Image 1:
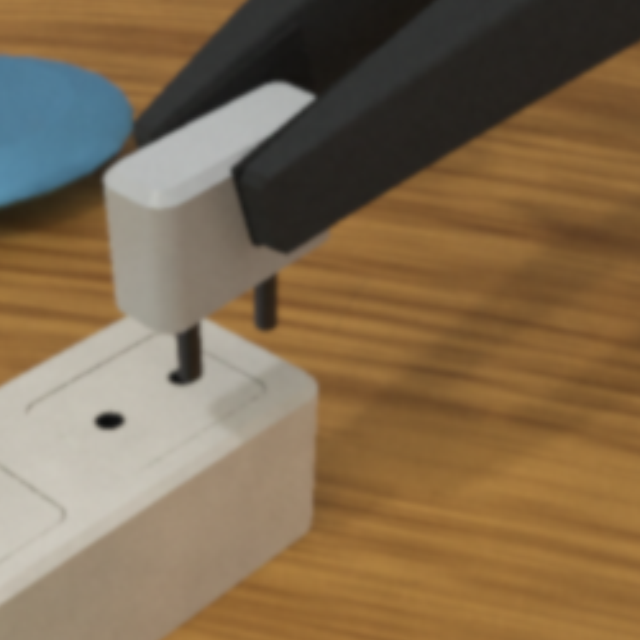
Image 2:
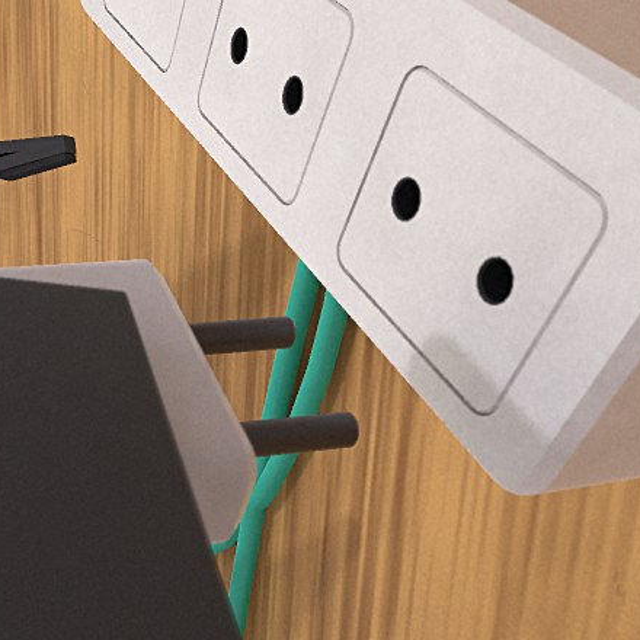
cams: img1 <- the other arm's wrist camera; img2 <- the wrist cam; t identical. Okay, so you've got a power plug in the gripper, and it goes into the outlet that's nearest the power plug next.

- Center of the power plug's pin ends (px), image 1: [229, 350]
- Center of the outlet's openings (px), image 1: [146, 398]
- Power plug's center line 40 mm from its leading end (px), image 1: [223, 160]
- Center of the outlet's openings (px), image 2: [447, 238]
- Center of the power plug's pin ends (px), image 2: [319, 378]
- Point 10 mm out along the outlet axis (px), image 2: [381, 242]
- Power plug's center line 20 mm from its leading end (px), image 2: [172, 391]
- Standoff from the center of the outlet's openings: 16 mm
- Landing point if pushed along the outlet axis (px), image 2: [421, 367]
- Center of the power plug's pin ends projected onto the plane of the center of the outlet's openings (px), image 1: [229, 420]

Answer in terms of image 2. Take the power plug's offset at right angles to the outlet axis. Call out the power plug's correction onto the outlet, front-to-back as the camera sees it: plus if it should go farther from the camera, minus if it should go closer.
-6 mm

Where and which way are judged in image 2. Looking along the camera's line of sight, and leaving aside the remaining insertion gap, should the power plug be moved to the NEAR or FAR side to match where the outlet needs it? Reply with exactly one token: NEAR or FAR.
NEAR

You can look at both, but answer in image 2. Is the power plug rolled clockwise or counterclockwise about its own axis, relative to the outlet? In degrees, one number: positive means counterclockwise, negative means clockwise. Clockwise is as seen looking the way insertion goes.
-0.8

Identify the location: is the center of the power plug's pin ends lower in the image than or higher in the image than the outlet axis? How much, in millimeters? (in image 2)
Lower, 16 mm

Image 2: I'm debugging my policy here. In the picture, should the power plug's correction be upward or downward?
Upward

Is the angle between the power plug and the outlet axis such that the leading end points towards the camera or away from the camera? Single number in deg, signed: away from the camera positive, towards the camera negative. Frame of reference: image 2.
-5.8

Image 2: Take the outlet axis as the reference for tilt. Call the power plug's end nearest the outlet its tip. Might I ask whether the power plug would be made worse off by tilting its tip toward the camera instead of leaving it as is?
Yes

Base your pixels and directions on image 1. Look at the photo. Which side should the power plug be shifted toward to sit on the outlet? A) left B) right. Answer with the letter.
A

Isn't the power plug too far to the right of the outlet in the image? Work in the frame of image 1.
Yes

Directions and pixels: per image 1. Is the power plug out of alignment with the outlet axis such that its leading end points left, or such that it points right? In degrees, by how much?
Right, 1.3°

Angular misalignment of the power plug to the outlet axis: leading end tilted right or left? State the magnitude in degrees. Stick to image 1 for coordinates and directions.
Right, 1.3°

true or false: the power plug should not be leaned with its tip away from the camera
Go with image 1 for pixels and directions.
true

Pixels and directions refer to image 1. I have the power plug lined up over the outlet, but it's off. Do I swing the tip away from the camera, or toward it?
Toward the camera.
